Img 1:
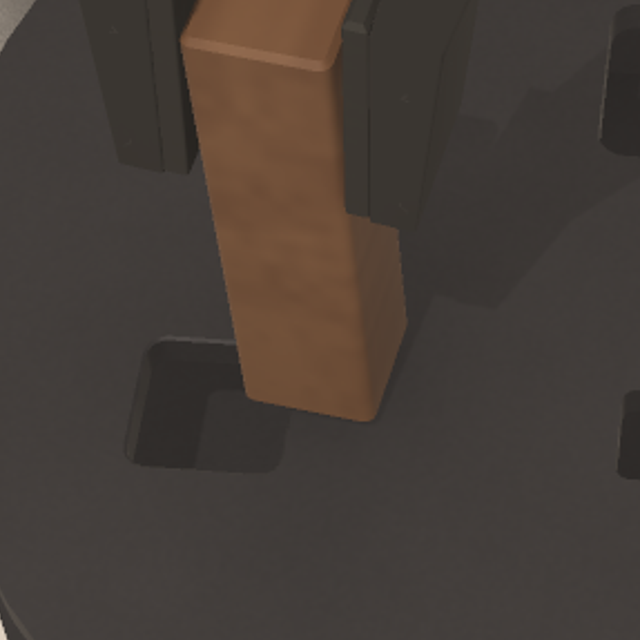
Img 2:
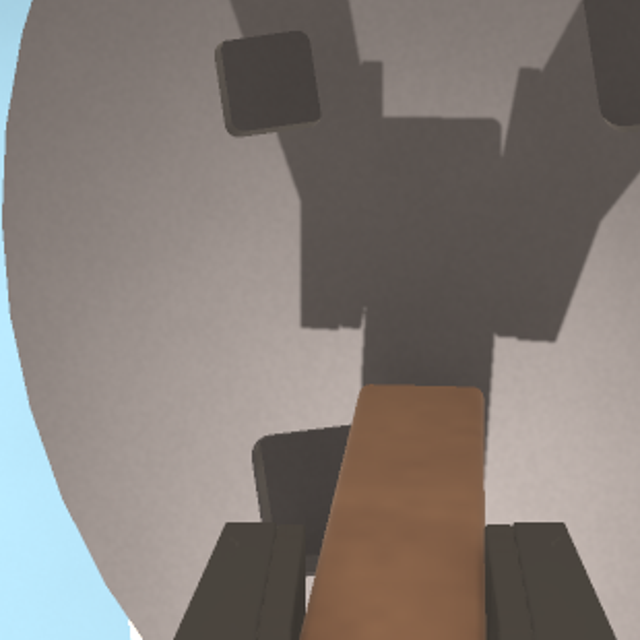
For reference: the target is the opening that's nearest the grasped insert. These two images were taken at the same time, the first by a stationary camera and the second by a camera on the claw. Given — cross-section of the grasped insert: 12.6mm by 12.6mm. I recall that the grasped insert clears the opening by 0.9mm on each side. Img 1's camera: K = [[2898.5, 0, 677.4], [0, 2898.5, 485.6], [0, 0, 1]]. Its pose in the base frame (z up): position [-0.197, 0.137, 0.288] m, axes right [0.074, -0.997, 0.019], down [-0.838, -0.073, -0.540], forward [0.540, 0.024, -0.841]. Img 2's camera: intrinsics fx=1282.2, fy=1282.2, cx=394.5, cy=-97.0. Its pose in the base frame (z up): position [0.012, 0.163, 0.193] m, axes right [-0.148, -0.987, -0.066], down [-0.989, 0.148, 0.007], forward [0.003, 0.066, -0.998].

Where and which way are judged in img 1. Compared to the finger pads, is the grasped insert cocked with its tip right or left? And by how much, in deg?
right, 3.8°
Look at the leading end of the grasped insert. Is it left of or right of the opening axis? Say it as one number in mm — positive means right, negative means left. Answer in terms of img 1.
11.3
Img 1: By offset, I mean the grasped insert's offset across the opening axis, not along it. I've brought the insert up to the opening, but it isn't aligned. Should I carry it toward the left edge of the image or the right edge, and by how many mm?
The left edge, 11.3 mm
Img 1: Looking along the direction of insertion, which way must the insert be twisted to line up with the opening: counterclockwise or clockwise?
counterclockwise
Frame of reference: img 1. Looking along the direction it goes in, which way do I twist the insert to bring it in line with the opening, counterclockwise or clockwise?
Twist it 8.6° counterclockwise.
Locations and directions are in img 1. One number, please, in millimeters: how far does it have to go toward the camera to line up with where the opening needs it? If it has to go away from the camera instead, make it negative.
+1.9 mm
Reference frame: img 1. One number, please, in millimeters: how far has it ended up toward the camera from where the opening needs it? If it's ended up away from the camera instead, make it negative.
-1.9 mm
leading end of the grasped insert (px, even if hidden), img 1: (327, 360)
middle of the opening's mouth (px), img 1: (212, 404)
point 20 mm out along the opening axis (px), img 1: (185, 276)
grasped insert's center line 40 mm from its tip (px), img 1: (287, 80)
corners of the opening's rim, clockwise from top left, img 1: (149, 336), (299, 347), (277, 474), (122, 463)
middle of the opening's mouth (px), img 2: (330, 500)
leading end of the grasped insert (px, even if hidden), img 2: (421, 445)
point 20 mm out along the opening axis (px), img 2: (303, 608)
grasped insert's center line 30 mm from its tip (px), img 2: (403, 610)
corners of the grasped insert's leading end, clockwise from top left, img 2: (365, 387), (478, 390), (478, 503), (365, 500)
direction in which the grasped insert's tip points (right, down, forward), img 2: [0.07, -0.01, 1.00]
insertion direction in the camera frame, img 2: [0.07, -0.01, 1.00]
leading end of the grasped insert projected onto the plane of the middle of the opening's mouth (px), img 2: (421, 440)
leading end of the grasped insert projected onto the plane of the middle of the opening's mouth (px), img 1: (328, 368)
